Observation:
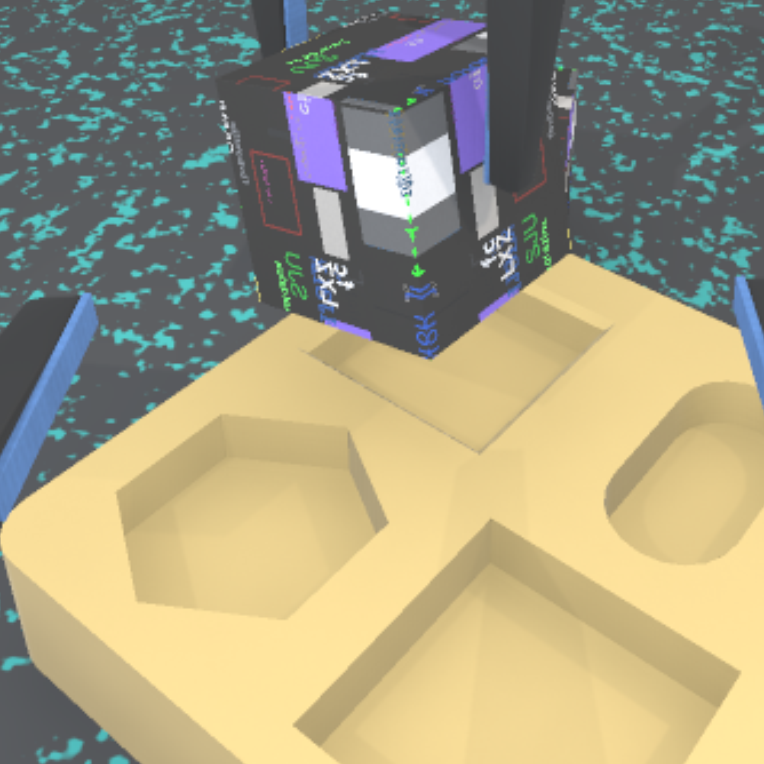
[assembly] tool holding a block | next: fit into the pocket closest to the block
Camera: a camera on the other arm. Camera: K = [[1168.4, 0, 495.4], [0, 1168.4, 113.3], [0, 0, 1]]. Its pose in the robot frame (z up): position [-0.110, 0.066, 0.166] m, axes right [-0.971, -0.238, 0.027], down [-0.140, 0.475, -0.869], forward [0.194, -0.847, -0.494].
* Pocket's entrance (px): (458, 334)
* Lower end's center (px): (417, 277)
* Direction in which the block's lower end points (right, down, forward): [0.11, 0.93, 0.35]
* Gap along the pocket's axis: 23.6 mm
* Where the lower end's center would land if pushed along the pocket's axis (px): (418, 365)
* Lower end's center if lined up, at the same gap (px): (460, 247)
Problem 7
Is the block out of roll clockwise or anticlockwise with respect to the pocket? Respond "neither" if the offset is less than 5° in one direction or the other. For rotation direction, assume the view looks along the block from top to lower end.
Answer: neither
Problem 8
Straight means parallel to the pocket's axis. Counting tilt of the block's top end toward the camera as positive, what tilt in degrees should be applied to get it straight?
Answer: 9°
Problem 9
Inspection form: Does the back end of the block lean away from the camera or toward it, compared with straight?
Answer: The back end leans 9° away from the camera.
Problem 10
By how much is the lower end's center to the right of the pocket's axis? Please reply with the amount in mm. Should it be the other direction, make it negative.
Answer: -8.8
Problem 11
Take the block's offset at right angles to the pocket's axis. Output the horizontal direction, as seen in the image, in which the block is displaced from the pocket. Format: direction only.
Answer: left
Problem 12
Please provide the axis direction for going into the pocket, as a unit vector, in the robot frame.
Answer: [0.00, 0.00, -1.00]
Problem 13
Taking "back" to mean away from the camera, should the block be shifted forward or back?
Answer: back
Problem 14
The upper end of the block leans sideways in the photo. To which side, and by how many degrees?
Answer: Left, 7°
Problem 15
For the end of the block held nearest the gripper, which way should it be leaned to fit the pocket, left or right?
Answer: right
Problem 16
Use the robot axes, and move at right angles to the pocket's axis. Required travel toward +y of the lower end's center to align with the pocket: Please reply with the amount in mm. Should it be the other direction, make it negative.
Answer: -12.1
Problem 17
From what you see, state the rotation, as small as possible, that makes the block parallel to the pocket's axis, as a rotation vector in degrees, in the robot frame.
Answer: [-7, -9, 0]
